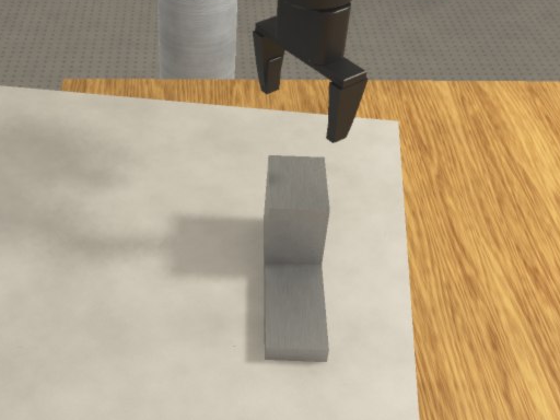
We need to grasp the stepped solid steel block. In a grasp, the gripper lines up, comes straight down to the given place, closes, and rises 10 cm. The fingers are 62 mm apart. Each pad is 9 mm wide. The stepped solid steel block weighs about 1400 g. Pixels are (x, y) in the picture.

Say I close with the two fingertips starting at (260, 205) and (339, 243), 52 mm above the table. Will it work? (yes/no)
no
